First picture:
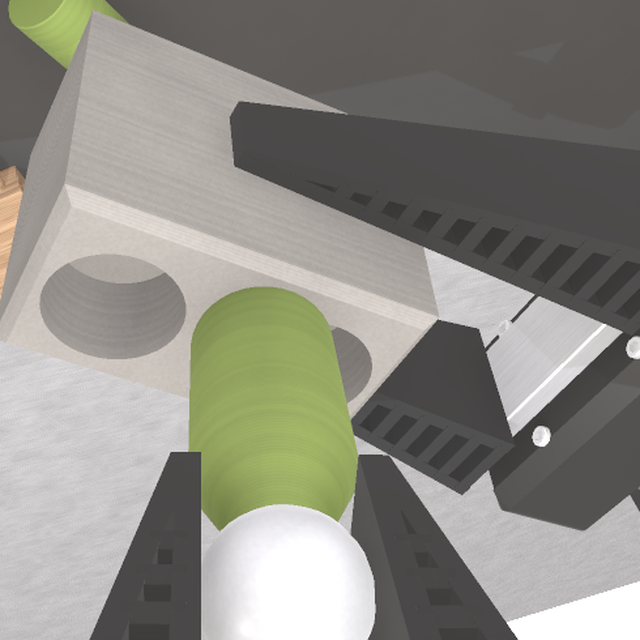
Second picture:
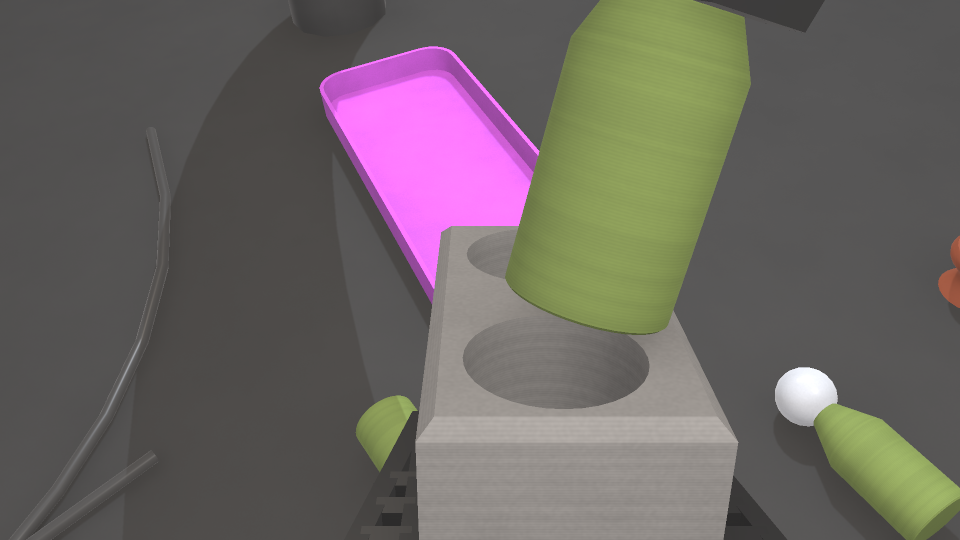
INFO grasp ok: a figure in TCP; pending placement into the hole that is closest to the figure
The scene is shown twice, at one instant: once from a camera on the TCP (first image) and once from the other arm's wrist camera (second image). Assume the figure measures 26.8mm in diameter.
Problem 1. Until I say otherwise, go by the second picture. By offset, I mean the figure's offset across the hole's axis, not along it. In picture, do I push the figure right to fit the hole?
No
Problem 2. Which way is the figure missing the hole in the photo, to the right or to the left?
It's missing it to the right.
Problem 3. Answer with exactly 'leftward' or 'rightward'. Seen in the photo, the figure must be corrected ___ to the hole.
leftward
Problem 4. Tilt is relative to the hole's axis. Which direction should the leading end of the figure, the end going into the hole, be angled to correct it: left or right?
right
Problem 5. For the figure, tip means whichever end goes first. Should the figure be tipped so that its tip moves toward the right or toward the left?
Its tip should move toward the right.
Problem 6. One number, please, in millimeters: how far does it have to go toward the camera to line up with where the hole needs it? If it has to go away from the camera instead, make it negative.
+13 mm
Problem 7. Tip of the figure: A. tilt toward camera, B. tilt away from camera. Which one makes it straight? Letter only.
B
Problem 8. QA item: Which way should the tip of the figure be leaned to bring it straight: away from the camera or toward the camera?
The tip should be leaned 8° away from the camera.
